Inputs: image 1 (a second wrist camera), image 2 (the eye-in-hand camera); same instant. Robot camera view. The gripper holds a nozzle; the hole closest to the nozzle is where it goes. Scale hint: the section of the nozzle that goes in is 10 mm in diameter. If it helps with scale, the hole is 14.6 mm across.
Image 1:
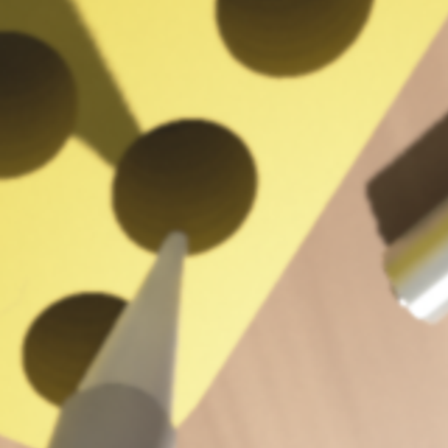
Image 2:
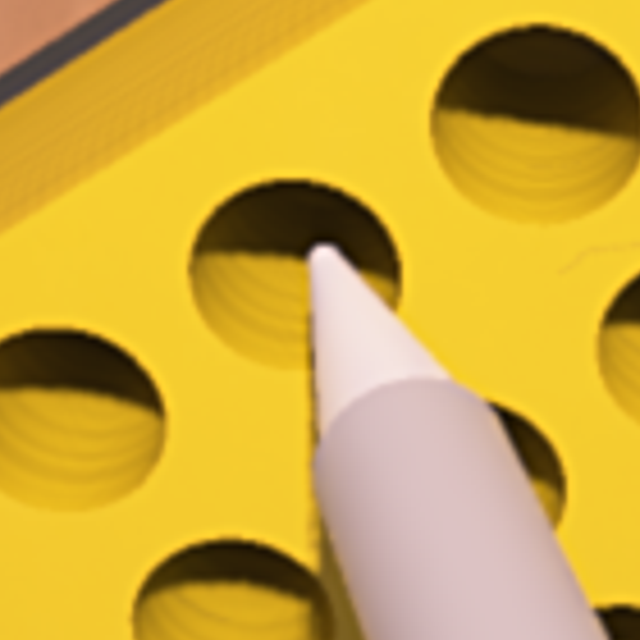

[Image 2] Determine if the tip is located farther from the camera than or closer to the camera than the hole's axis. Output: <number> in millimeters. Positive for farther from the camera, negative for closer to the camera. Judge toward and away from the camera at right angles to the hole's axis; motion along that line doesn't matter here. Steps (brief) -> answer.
Image 2: tip at (324, 260), hole at (295, 275)
Image 1: tip at (176, 241), hole at (184, 189)
Let g be the gap along the axis, d the offset away from image 2's camera, and s the offset to the right in image 2
s ≈ 1.6 mm
In image 2 it looks -1.4 mm out along the axis: 0.44 g + 0.9 d - 0.01 s = -1.4
In image 1 it looks 4.6 mm out along the axis: 0.46 g - 0.88 d + 0.09 s = 4.6
Solving: g = 3.5 mm, d = -3.2 mm
Answer: -3.2
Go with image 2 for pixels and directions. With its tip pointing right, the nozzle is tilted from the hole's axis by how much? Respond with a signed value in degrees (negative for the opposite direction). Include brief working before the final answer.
Tip at (324, 260)
30 mm back along its center line: (414, 475)
If it were straight, that would be at (270, 485)
The difference has a component of 138.4 px right
At about 17.69 px/mm, that's 138.4 / 17.69 = 7.8 mm
Its back end leans asin(7.8 / 30) = 15° that way, so its tip points left
Answer: -15
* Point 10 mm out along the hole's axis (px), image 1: (189, 240)
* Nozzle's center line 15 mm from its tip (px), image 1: (146, 338)
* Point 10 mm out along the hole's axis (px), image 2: (278, 342)
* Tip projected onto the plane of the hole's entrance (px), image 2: (329, 238)
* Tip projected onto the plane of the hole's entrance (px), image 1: (175, 224)
